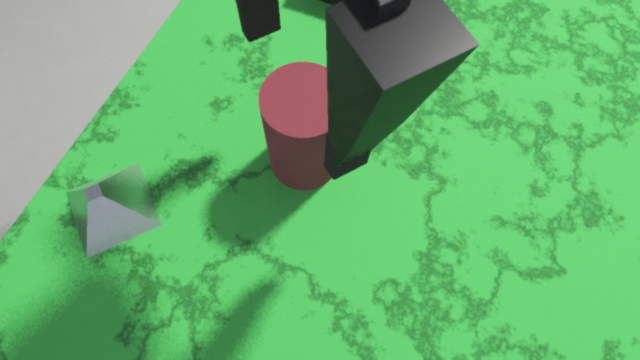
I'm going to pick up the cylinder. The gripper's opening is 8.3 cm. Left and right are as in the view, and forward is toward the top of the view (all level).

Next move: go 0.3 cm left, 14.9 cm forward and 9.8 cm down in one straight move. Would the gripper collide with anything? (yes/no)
yes
